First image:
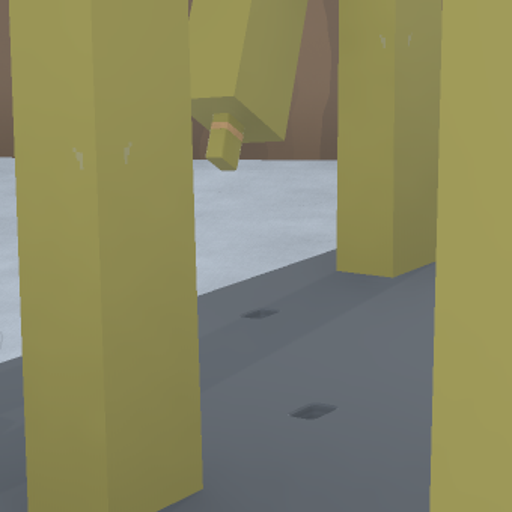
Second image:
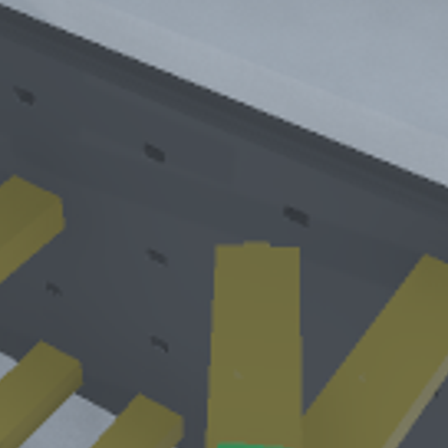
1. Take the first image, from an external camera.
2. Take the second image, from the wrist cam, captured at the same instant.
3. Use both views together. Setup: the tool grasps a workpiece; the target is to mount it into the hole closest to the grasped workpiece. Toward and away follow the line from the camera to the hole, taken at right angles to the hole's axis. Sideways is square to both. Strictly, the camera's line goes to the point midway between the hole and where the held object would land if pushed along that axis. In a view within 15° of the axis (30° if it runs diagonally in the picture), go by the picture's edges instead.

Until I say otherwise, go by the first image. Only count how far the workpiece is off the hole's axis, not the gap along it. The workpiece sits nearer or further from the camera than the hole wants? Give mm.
Further, 5.3 mm.
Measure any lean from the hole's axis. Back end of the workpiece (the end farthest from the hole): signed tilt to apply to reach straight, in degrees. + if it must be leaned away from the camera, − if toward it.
-30°
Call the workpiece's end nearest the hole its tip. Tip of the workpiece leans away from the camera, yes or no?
No
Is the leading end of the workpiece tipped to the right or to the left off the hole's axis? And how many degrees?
11 deg left
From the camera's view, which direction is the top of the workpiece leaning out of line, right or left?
Right
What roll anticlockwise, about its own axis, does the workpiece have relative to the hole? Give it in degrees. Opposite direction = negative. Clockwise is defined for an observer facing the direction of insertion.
3
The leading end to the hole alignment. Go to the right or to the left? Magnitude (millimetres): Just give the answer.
4.4 mm right
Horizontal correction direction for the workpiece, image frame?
right
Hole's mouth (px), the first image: [260, 313]
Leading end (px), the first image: [221, 164]
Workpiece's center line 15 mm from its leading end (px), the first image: [242, 49]
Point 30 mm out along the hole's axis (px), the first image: [257, 59]
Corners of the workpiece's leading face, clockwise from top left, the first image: [204, 157], [220, 156], [238, 170], [221, 171]
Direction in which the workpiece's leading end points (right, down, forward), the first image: [-0.18, 0.96, -0.24]
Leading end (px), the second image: [256, 247]
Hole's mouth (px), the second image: [295, 216]
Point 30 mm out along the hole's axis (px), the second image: [202, 317]
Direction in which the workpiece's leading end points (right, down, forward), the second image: [0.03, -0.69, 0.72]
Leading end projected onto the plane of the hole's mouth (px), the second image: [308, 191]
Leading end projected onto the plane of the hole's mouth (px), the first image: [223, 303]
